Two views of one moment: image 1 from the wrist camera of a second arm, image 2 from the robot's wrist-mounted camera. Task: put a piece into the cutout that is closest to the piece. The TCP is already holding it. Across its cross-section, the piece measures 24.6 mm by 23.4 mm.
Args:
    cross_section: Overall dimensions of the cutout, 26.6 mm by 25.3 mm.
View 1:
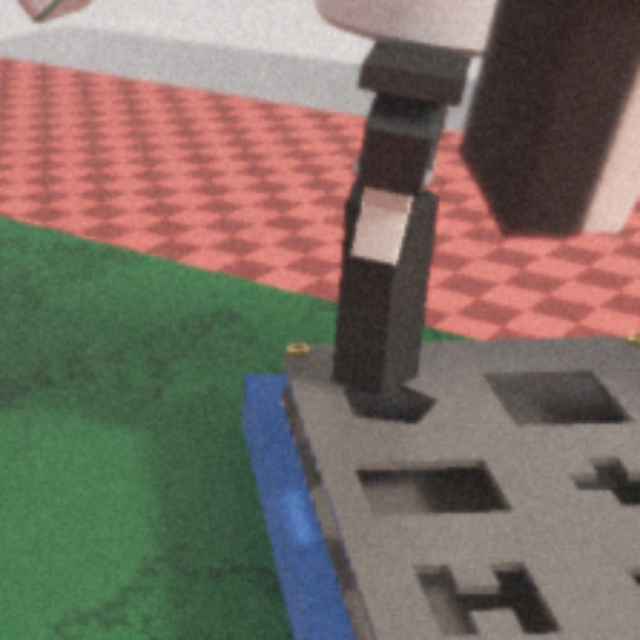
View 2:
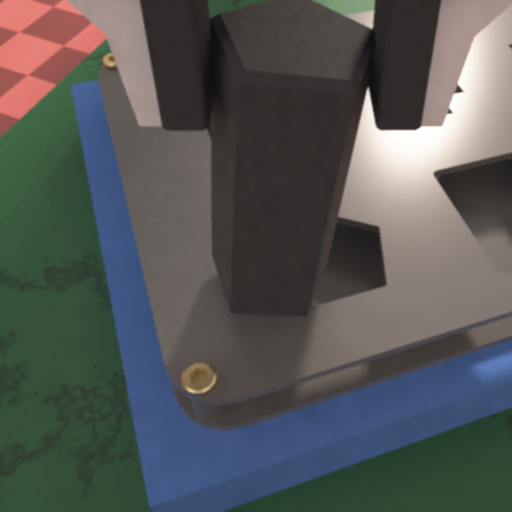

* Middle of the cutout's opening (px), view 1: (389, 402)
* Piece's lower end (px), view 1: (371, 375)
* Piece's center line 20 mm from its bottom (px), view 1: (377, 313)
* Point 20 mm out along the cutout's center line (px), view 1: (396, 336)
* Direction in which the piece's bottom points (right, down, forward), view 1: [0.05, 0.82, 0.57]
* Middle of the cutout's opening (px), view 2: (331, 255)
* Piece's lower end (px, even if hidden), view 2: (269, 276)
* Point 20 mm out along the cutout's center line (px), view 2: (337, 191)
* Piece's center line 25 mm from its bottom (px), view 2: (279, 193)
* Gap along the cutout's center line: 1.2 mm
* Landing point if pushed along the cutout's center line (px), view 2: (269, 279)
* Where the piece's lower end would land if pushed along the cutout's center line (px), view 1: (371, 378)
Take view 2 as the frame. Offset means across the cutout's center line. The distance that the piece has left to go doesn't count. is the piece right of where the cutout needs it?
no
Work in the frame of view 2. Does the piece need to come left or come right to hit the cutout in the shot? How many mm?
Right, 13.2 mm
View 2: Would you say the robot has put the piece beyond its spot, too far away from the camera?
No
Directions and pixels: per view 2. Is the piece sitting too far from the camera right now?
No
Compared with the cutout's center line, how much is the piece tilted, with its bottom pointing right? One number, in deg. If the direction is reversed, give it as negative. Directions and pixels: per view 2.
-5
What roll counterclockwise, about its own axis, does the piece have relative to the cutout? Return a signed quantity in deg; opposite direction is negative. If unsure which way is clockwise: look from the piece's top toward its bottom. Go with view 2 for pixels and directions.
-18
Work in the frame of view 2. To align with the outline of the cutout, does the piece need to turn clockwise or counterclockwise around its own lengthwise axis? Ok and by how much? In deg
Counterclockwise, 18°
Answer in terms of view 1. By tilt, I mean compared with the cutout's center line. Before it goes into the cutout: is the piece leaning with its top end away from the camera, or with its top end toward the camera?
toward
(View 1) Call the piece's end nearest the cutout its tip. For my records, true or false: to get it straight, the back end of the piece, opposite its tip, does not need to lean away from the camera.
False
